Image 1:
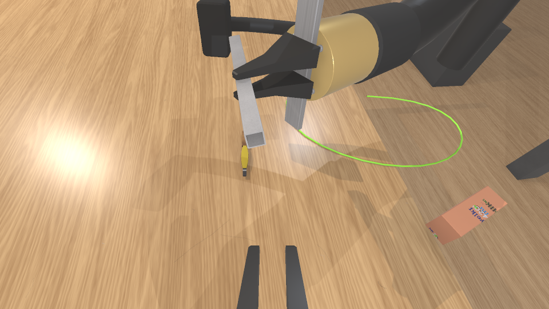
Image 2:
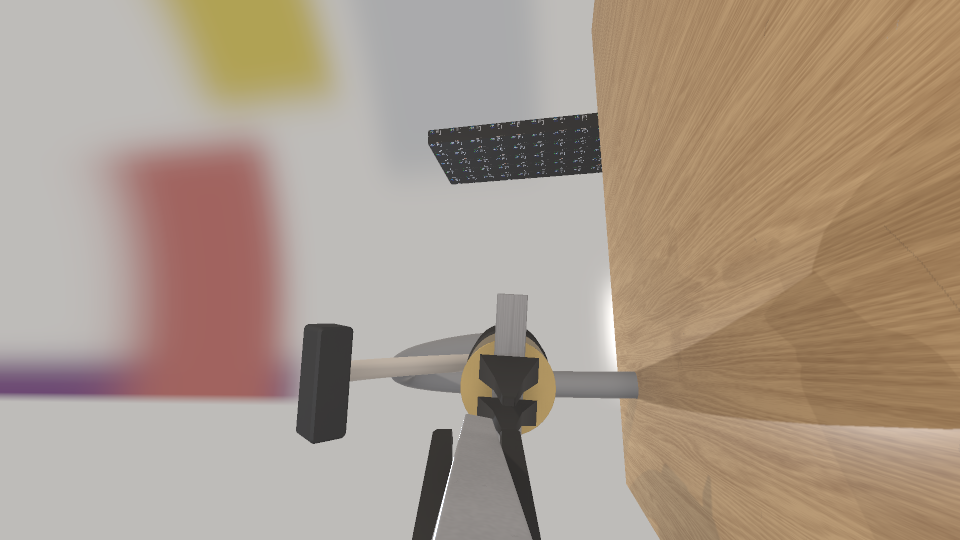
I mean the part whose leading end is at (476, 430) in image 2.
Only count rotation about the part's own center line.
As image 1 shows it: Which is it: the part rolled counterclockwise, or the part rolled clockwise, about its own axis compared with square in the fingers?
Counterclockwise
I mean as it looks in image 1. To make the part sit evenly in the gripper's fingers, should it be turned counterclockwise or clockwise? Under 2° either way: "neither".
Clockwise
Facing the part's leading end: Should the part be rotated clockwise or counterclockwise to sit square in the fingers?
Clockwise
